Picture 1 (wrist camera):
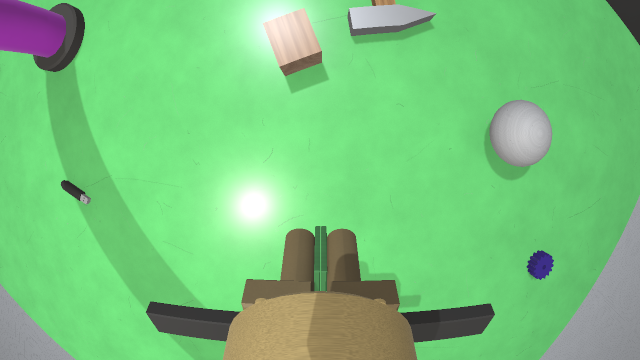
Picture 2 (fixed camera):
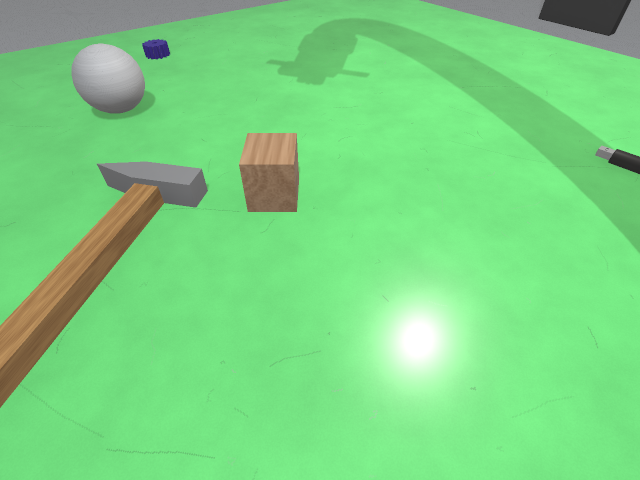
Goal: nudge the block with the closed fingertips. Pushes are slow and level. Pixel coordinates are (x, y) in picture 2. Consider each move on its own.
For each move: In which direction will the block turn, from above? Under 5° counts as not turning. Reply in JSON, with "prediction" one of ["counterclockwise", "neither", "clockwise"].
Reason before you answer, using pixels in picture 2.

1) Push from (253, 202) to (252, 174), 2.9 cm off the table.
Center of mass: (272, 172)
Looking along the push, its line passes 1.5 cm left of the center of mass.
Pushing on the left turns it clockwise.
Answer: {"prediction": "clockwise"}

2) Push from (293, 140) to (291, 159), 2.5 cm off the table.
Center of mass: (272, 172)
Looking along the push, its line passes 1.5 cm left of the center of mass.
Pushing on the left turns it clockwise.
Answer: {"prediction": "clockwise"}

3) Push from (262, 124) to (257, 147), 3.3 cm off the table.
Center of mass: (272, 172)
Looking along the push, its line passes 1.2 cm right of the center of mass.
Pushing on the right turns it counterclockwise.
Answer: {"prediction": "counterclockwise"}
